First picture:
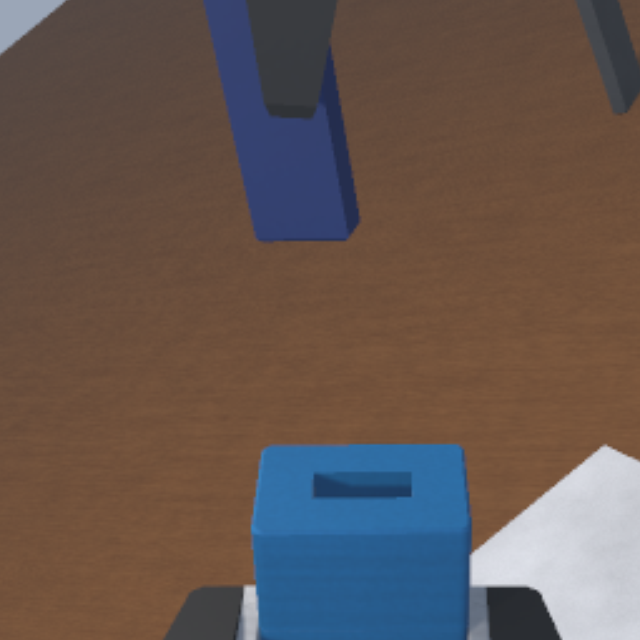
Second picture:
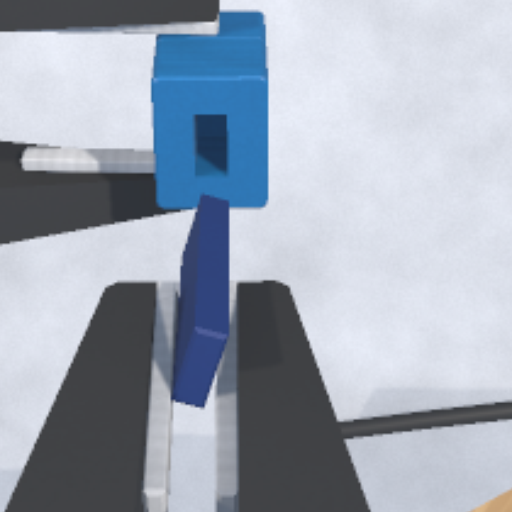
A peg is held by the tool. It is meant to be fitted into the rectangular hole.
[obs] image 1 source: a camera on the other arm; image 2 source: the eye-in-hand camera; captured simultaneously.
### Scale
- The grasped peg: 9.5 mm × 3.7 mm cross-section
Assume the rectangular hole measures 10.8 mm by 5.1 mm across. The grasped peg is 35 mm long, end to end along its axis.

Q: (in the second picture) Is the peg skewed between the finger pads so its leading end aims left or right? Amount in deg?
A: 0°

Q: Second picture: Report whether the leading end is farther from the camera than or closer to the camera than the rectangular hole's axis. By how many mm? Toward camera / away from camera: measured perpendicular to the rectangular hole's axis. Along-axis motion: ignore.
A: 4.5 mm closer

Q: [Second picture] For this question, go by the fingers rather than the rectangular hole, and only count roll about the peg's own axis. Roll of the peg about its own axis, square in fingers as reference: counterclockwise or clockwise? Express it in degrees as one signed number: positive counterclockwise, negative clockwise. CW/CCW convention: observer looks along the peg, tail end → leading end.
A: -17

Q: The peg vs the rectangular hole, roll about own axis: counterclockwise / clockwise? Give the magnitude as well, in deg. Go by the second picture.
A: 17° clockwise

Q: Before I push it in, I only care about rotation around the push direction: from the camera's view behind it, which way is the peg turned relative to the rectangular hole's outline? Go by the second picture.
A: Clockwise

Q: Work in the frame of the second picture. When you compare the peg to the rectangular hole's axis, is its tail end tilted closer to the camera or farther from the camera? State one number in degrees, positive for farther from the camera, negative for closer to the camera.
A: -8

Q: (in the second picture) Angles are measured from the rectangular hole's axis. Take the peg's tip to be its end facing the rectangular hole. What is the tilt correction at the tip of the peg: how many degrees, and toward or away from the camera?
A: 8° toward the camera
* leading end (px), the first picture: (309, 234)
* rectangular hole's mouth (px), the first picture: (362, 484)
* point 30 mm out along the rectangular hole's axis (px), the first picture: (356, 224)
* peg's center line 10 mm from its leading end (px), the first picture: (289, 133)
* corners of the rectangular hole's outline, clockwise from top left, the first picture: (313, 472), (411, 471), (412, 497), (311, 498)
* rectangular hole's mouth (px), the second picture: (210, 145)
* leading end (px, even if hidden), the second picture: (205, 227)
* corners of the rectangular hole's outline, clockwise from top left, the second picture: (193, 114), (227, 114), (227, 176), (195, 176)
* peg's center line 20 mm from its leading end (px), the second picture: (202, 302)
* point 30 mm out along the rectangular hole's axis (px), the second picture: (207, 260)
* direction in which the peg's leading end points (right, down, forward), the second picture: [0.01, -0.41, 0.91]
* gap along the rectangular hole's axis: 29.1 mm
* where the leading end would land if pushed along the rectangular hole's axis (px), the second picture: (208, 119)
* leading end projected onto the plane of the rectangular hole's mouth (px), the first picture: (320, 486)

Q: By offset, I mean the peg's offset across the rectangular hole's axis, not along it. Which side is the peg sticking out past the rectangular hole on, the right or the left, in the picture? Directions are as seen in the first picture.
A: left

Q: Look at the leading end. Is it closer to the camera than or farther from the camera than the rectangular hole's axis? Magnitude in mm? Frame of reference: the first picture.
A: 0.1 mm closer
